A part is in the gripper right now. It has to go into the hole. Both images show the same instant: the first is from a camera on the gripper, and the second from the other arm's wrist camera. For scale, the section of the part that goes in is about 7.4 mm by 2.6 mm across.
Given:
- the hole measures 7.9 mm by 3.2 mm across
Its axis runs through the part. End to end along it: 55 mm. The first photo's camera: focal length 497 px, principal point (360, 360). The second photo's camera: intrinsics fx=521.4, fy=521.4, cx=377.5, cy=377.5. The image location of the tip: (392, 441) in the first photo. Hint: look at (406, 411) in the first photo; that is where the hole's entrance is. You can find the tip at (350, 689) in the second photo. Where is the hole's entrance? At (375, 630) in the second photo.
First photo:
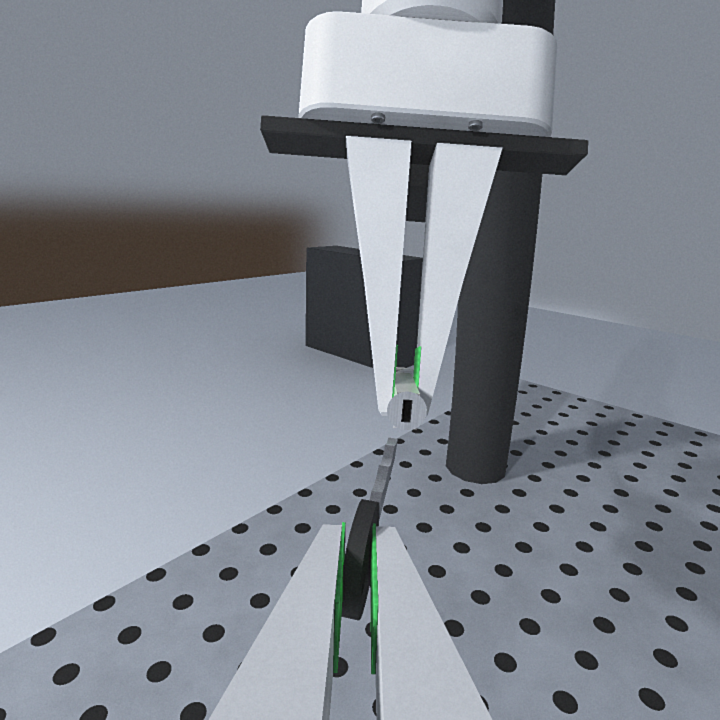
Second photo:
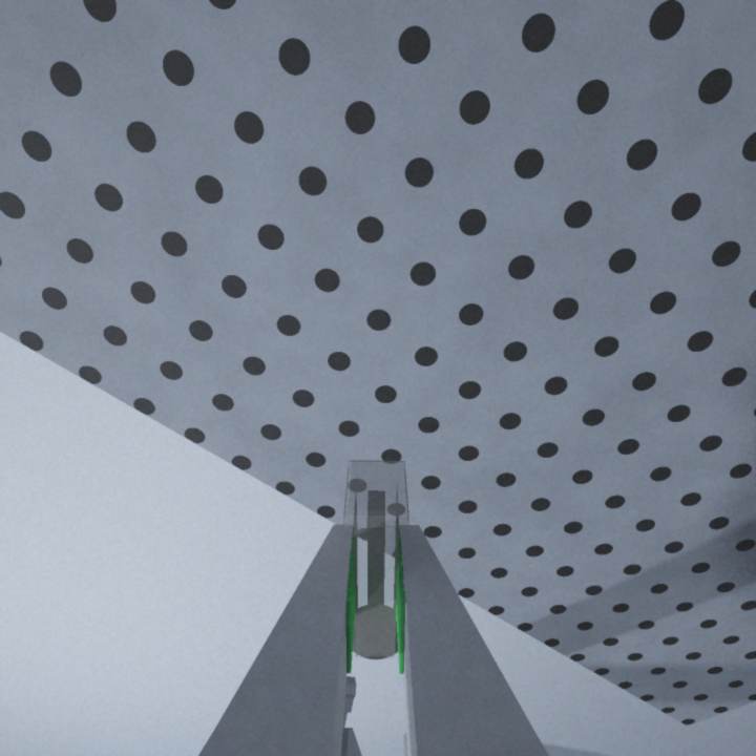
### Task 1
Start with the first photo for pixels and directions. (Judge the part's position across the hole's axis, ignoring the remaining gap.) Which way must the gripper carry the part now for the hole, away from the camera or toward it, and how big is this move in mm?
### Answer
Toward the camera, 1 mm.

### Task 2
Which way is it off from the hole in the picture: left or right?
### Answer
Left

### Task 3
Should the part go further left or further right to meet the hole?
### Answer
right

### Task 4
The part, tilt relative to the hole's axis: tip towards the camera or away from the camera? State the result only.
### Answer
towards

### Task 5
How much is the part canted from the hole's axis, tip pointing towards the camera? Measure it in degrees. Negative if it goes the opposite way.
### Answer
12

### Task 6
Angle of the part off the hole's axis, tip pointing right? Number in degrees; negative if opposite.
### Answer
14

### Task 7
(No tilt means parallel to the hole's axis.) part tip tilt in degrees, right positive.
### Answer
14

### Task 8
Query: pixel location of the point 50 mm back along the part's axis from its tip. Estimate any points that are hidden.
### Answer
(354, 581)

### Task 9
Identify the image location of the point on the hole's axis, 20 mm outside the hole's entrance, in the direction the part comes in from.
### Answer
(412, 429)

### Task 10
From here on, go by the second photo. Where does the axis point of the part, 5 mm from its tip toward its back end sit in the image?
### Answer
(347, 696)

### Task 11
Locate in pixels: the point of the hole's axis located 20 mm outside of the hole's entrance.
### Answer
(375, 692)

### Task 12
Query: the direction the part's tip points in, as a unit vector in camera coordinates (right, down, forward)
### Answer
[0.18, -0.74, -0.65]

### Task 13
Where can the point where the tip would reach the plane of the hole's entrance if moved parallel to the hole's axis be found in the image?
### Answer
(348, 618)

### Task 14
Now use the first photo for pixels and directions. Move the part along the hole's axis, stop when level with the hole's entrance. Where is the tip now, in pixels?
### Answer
(389, 417)

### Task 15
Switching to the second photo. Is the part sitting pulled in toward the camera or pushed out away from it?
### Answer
Pushed out away from the camera, 3 mm.

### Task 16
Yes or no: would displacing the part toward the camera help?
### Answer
Yes
